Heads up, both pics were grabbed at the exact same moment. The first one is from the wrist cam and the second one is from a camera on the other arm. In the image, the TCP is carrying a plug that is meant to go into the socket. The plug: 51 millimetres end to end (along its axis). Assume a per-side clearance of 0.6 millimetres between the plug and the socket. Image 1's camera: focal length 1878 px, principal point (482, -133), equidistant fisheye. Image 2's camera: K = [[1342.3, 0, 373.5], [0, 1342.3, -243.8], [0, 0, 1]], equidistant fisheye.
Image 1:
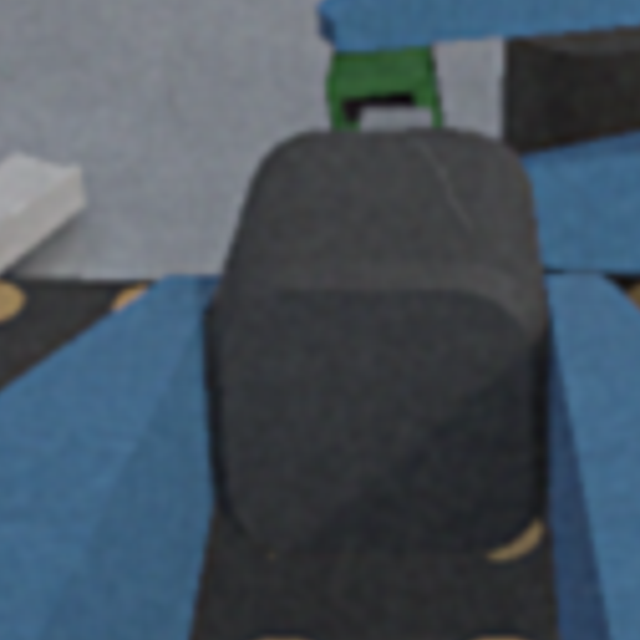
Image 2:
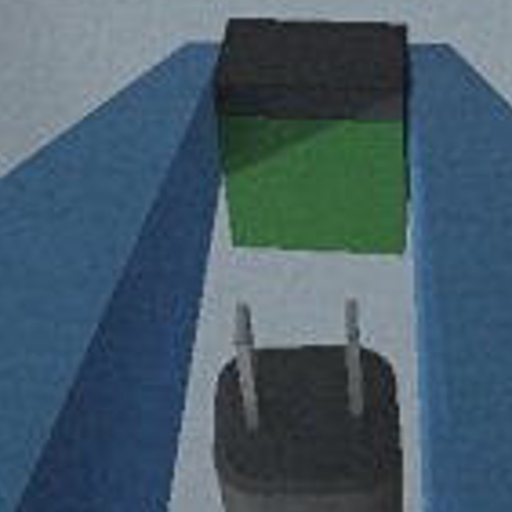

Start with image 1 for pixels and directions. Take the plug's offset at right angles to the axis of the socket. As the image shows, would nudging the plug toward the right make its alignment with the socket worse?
Yes
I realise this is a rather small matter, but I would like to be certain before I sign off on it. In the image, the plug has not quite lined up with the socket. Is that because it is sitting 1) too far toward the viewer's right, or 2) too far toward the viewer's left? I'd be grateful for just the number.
1
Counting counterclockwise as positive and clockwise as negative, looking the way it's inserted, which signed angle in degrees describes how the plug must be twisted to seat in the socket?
7°
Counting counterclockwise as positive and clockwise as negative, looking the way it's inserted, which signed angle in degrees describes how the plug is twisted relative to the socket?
-7°
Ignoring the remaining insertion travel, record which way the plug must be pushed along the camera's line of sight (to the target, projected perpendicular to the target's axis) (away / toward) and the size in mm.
Away, 4.1 mm
